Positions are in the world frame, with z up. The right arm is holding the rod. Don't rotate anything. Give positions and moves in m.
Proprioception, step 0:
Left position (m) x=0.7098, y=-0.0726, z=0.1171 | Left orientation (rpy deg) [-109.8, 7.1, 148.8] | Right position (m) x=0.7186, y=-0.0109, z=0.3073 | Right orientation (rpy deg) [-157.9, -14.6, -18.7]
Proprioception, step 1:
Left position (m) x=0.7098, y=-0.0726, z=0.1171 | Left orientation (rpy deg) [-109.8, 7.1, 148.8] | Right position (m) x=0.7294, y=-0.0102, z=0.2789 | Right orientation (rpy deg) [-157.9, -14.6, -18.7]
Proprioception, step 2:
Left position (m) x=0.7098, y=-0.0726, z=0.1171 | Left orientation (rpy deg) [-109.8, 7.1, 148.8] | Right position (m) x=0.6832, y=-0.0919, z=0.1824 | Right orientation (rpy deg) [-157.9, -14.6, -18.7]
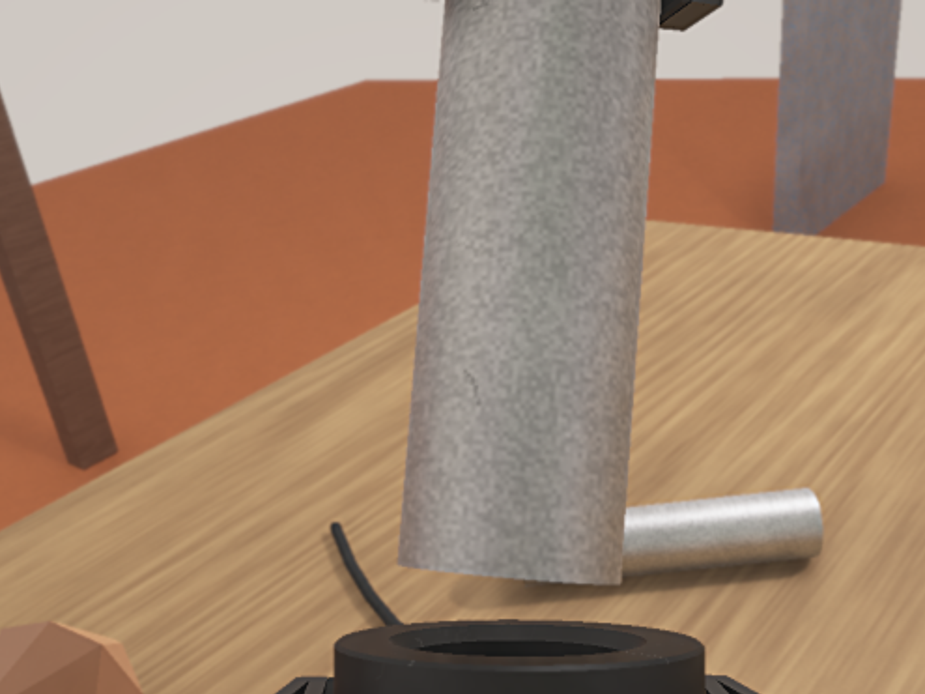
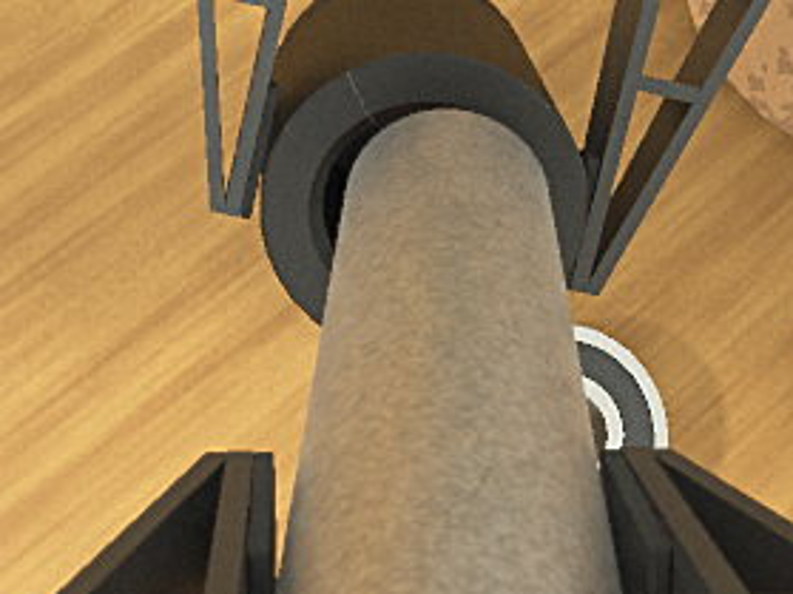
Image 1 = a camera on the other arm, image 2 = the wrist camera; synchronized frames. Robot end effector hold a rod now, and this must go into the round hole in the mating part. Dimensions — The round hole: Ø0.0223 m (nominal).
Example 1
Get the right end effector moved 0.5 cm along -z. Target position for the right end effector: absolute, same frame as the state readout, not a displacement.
x=0.6832, y=-0.0919, z=0.1774
